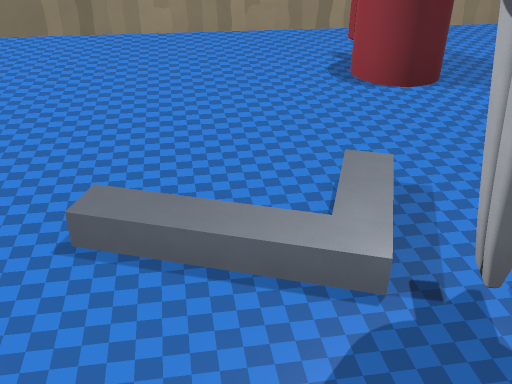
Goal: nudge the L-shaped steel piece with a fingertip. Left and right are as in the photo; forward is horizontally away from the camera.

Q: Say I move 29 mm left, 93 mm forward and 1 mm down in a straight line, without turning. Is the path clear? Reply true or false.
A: false
